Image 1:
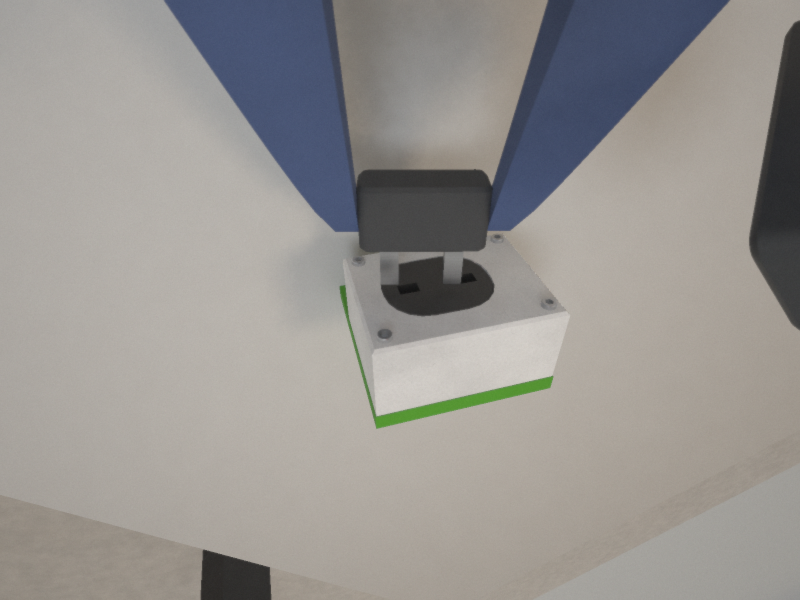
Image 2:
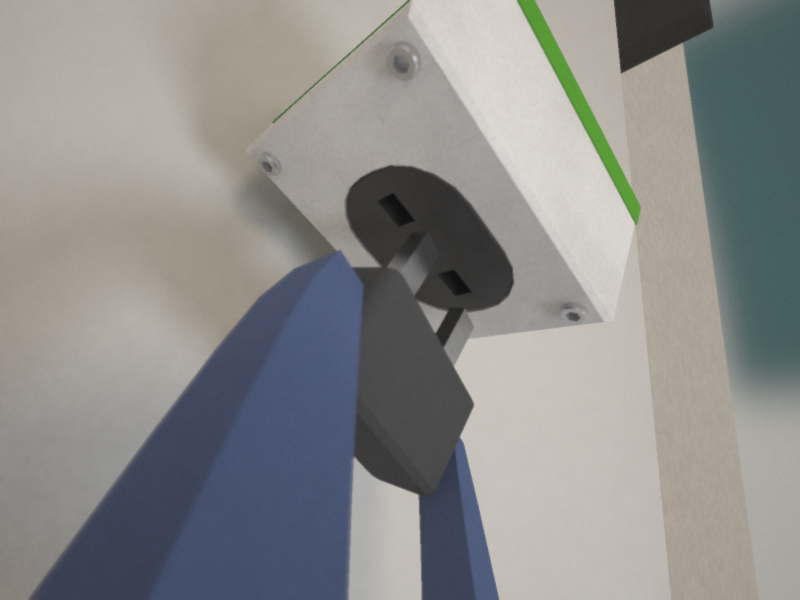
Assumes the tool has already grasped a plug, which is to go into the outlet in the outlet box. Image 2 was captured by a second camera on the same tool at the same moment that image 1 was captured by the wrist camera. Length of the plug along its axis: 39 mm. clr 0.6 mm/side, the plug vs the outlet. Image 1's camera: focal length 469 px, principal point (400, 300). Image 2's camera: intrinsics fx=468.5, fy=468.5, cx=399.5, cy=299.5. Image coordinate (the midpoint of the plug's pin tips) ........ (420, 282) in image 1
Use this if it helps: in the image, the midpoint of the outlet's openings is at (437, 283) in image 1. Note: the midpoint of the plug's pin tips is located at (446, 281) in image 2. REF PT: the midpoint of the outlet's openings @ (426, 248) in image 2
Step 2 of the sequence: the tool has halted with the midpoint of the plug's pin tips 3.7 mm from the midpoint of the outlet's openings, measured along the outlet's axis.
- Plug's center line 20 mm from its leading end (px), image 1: (421, 232)
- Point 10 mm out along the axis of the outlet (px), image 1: (438, 261)
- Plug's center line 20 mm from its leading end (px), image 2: (404, 351)
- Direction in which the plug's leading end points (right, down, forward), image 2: [0.46, -0.71, 0.53]
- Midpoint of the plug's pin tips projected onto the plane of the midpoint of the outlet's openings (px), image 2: (452, 269)
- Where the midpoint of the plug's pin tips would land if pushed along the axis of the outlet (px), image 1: (420, 290)
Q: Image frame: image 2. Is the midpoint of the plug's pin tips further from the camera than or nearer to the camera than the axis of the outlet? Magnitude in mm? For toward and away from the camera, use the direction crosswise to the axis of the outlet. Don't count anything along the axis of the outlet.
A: Further, 2 mm
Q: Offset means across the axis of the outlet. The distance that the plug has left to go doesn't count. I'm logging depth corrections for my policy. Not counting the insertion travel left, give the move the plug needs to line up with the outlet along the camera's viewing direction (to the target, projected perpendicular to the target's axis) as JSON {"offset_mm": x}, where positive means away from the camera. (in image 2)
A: {"offset_mm": -2}
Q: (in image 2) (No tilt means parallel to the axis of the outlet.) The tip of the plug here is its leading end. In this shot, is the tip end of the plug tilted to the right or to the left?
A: It's tilted to the right.
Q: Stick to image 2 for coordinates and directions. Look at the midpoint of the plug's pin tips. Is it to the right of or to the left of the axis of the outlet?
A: Right
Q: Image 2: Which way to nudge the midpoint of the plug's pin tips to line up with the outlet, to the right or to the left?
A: Left
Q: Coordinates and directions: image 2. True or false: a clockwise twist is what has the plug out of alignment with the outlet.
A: True
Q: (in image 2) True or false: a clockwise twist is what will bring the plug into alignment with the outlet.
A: False
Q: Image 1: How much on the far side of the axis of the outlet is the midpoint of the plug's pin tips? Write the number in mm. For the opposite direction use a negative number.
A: -4
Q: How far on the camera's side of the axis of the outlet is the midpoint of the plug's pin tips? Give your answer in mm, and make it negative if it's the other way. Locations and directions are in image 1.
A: 4
